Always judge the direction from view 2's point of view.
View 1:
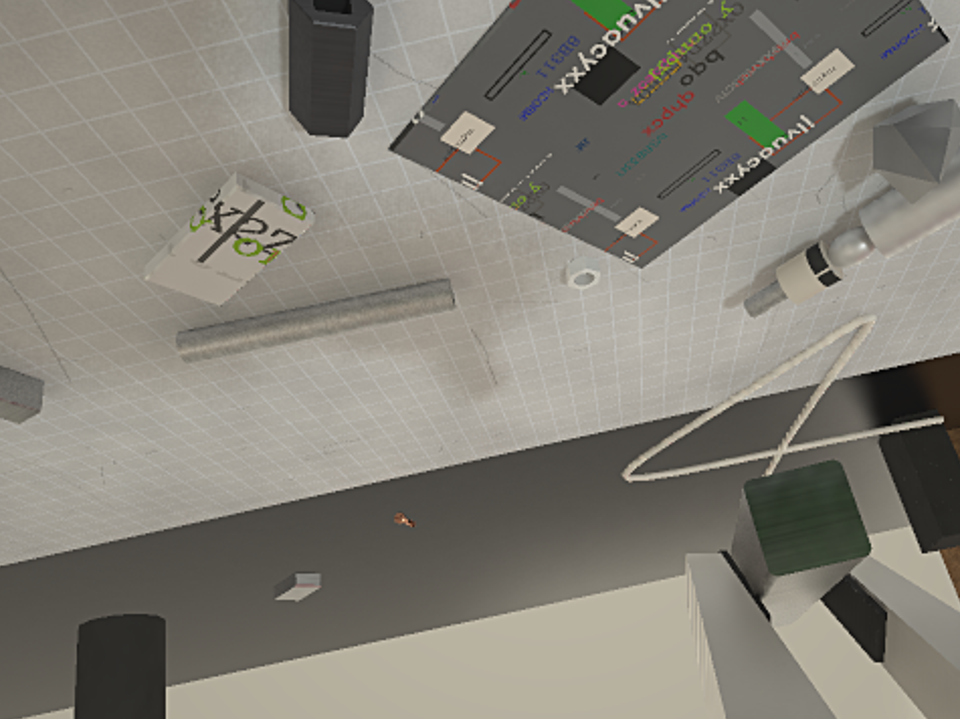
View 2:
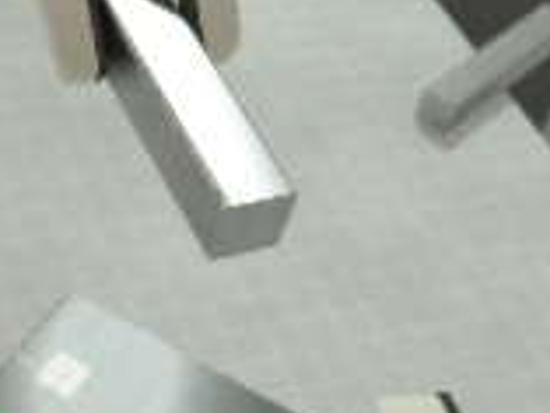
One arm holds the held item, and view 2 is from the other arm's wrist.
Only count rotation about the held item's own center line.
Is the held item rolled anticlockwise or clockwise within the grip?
clockwise
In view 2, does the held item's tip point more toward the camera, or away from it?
toward
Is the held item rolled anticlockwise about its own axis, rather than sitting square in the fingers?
no
